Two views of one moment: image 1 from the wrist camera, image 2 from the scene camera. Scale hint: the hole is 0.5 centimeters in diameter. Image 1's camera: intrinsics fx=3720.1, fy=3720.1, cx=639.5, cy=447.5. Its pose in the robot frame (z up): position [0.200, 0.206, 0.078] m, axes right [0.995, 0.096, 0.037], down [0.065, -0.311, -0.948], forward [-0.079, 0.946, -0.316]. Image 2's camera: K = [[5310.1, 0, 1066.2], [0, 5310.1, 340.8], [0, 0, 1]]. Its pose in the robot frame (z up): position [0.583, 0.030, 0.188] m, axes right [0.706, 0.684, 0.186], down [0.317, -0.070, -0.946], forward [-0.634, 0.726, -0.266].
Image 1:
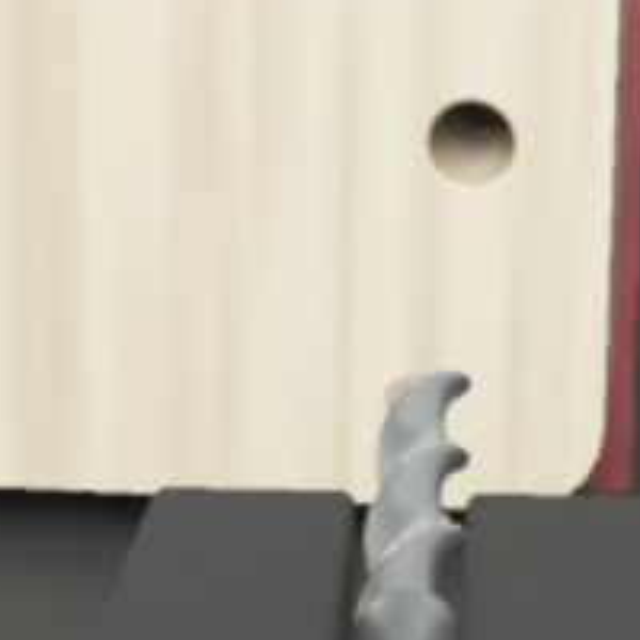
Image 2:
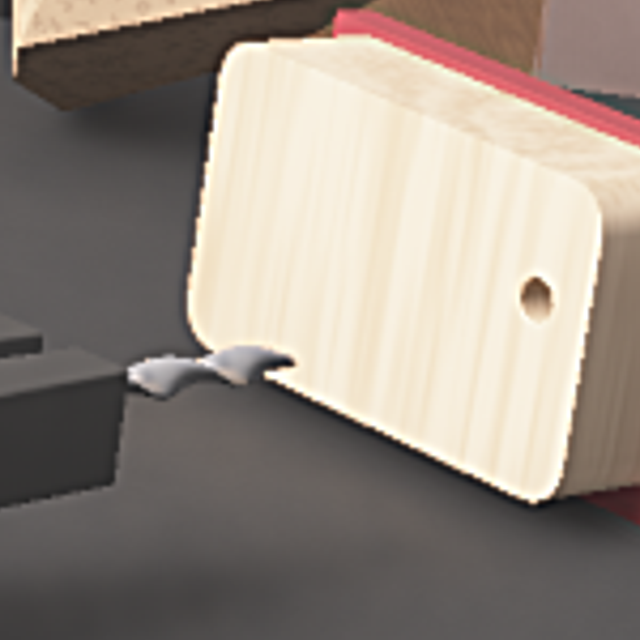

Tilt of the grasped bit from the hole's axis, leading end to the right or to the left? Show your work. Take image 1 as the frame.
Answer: Leading end at [428, 389]
30 mm back along its center line: [410, 613]
If it were straight, that would be at [363, 611]
The difference has a component of 46.5 px to the right
At about 24.67 px/mm, that's 46.5 / 24.67 = 1.9 mm
Its rear end leans asin(1.9 / 30) = 4° that way, so its leading end points to the left
Answer: Left
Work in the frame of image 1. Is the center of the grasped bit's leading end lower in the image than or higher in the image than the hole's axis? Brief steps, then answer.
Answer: Leading end at [428, 389], hole at [471, 145]
Gap along the axis ≈ 37.1 mm
Pushed straight in, it lands at [483, 195]
Its miss has a component of 50.6 px toward the bottom of the picture
Scale that way ≈ 16.94 px/mm
Offset = 50.6 / 16.94 = 3.0 mm
Answer: Lower
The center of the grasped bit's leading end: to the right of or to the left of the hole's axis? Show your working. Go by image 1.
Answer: Leading end at [428, 389], hole at [471, 145]
Gap along the axis ≈ 37.1 mm
Pushed straight in, it lands at [483, 195]
Its miss has a component of 11.8 px to the right
Scale that way ≈ 17.38 px/mm
Offset = 11.8 / 17.38 = 0.7 mm
Answer: Right
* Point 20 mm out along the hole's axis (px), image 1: [442, 236]
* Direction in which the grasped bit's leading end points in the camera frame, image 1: [-0.03, -0.32, 0.95]
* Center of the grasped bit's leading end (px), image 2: [281, 360]
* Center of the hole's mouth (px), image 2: [535, 300]
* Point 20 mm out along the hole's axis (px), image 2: [401, 316]
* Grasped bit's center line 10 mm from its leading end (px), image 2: [212, 371]
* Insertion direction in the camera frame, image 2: [0.64, -0.09, 0.77]
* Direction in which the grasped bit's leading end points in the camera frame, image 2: [0.59, -0.11, 0.80]
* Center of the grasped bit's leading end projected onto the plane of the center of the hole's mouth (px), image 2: [536, 328]
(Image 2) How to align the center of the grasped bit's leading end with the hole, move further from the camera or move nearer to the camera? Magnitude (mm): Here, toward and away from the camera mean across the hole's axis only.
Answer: Nearer, 0.4 mm
